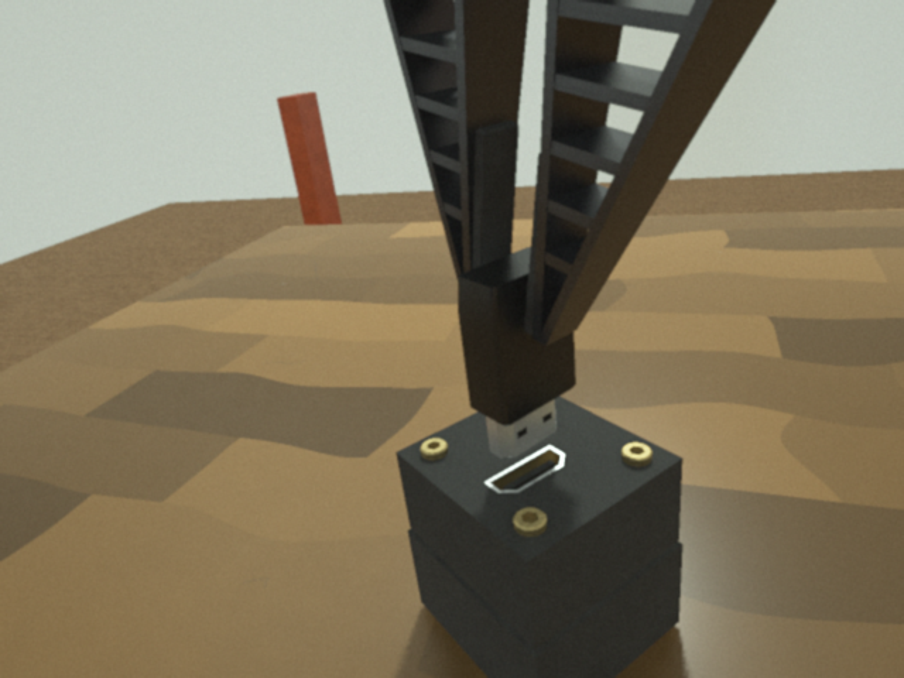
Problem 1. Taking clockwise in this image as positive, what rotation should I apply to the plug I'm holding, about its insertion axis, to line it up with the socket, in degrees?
+3°
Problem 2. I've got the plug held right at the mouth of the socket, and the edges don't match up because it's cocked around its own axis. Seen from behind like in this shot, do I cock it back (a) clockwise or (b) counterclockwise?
a
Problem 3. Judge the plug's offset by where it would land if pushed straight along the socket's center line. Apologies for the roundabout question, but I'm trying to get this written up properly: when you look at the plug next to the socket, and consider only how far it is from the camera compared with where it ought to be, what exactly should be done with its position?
Move it closer to the camera
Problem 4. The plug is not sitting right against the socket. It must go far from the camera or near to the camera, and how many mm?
Near to the camera, by 3 mm.
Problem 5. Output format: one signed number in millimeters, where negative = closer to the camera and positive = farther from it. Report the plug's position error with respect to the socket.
3
